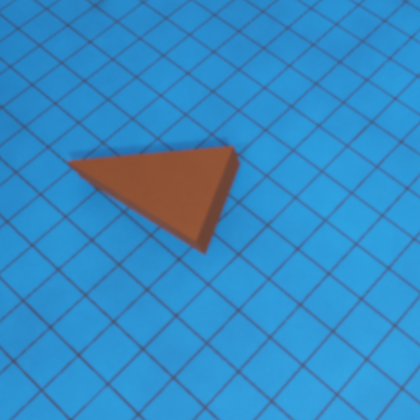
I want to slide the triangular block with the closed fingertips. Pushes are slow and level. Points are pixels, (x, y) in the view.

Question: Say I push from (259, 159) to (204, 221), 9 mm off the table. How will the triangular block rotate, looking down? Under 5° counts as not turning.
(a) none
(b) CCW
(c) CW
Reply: c
